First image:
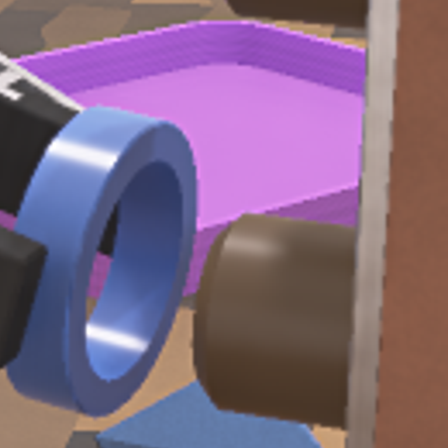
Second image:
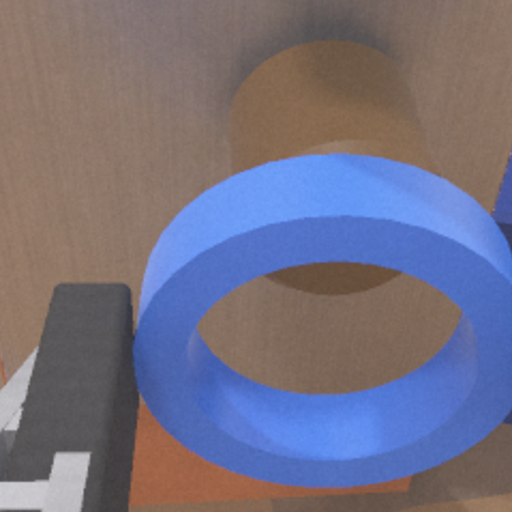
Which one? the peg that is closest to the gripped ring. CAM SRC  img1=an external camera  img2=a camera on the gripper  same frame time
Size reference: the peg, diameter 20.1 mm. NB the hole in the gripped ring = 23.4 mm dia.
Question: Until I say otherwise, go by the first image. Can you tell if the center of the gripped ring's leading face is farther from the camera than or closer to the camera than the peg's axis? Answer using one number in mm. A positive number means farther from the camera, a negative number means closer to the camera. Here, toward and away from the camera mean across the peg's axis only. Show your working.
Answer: The first image: leading end at (135, 270), peg at (216, 308)
The second image: leading end at (326, 305), peg at (345, 238)
Let g be the gap along the axis, d the offset away from the first image's camera, and s the offset downward in the first image
s ≈ -2.7 mm
In the first image it looks 8.8 mm out along the axis: 0.96 g - 0.27 d = 8.8
In the second image it looks -2.7 mm across the axis (right is positive): -1.0 d + 0.1 s = -2.7
Solving: g = 9.9 mm, d = 2.4 mm
Answer: 2.4

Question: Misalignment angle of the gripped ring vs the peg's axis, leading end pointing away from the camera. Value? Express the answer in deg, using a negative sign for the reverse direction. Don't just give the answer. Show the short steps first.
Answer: Leading end at (135, 270)
10 mm back along its center line: (49, 247)
If it were straight, that would be at (45, 257)
The difference has a component of 2.2 px farther from the camera
At about 3.15 px/mm, that's 2.2 / 3.15 = 0.7 mm
Its back end leans asin(0.7 / 10) = 4° that way, so its leading end points closer to the camera
Answer: -4

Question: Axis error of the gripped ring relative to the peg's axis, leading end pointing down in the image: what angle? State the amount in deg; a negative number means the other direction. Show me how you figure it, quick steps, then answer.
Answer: Leading end at (135, 270)
10 mm back along its center line: (49, 247)
If it were straight, that would be at (45, 257)
The difference has a component of 10.6 px up in the image
At about 9.56 px/mm, that's 10.6 / 9.56 = 1.1 mm
Its back end leans asin(1.1 / 10) = 6° that way, so its leading end points down in the image
Answer: 6
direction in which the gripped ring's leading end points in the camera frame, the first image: [0.87, 0.21, -0.44]
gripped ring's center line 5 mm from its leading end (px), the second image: (329, 348)
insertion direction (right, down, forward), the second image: [-0.07, -0.75, 0.66]
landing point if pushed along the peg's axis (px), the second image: (312, 226)
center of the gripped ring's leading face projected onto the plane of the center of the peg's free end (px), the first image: (226, 283)

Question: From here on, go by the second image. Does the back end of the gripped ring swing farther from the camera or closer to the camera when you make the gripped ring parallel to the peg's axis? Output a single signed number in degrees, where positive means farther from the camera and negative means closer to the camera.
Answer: 6

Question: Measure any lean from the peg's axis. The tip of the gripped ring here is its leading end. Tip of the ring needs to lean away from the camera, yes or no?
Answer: No
